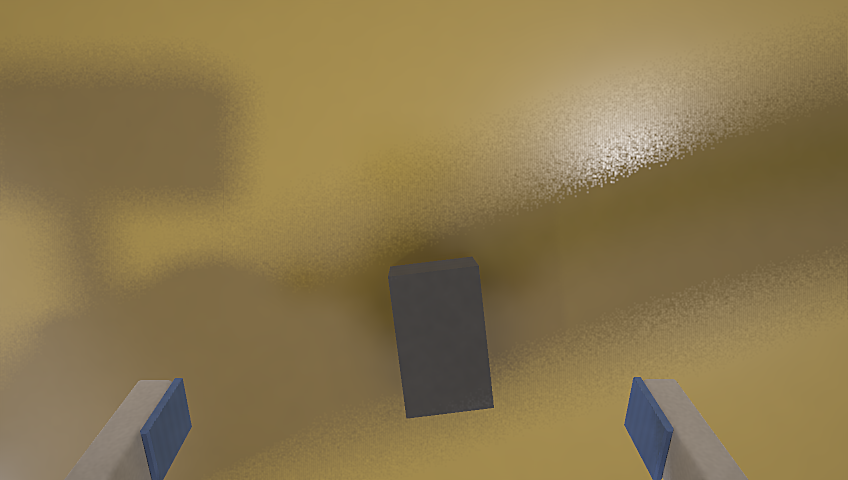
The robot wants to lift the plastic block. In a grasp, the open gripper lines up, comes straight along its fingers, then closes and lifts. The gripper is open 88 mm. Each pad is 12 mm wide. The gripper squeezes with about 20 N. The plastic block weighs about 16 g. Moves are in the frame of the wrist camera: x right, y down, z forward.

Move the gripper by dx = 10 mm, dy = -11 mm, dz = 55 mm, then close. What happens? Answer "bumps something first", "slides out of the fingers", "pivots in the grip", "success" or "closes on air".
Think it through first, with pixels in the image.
Open fingertips: (300, 310) and (590, 311)
Their height above the table: 6 mm
Way in: clear.
The fingers overlap it by 12 mm from their tips.
Width at the pads: 26 mm
Once gripped, the pads press on it head-on.
Weight: about 16 g
Center of mass: (440, 334)
The pads can hold that.
Answer: success

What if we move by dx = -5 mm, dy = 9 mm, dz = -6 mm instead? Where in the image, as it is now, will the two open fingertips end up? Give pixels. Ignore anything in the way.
(147, 462) and (614, 459)

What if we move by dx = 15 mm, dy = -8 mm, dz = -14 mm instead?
(237, 380) and (743, 379)

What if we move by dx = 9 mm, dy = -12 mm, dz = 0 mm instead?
(231, 340) and (670, 340)

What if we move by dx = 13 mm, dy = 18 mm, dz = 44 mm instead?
(303, 419) and (614, 417)
